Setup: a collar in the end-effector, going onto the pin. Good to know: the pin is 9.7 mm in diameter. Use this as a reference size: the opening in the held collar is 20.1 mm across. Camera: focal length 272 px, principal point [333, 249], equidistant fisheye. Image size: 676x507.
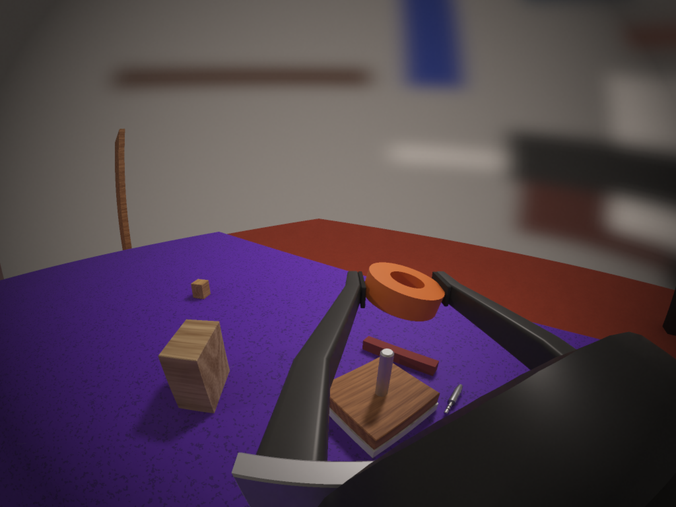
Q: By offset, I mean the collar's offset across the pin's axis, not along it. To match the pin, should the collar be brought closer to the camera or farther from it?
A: Farther
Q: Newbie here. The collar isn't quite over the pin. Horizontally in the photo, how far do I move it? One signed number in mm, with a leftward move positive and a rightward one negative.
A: +3.6 mm
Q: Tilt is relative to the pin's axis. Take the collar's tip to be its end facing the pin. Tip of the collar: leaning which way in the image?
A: Left
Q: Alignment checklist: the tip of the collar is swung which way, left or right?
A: left
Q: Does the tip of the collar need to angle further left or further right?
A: Further right
